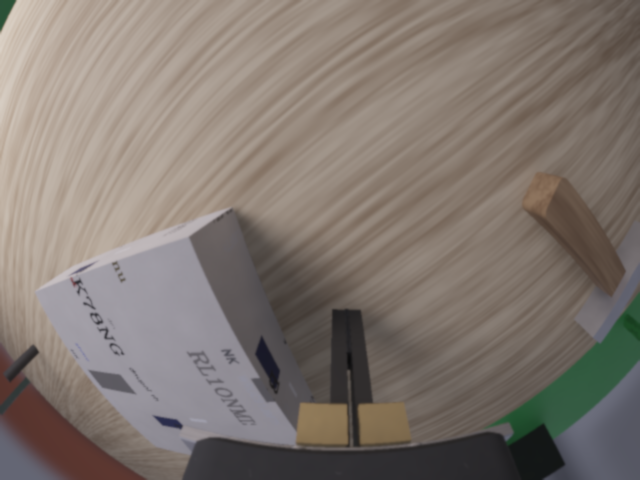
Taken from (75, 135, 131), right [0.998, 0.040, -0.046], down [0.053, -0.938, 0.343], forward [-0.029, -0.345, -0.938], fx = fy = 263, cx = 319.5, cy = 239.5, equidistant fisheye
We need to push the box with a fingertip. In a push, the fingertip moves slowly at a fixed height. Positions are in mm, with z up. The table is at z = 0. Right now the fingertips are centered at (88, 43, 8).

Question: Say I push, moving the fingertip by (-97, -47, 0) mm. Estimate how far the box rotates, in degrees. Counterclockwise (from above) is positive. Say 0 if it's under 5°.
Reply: 0

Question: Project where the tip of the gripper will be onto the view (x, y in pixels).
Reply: (204, 355)

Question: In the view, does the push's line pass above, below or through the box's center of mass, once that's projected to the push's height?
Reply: Through it

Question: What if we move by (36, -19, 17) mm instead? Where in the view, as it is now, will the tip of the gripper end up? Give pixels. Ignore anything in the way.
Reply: (403, 360)
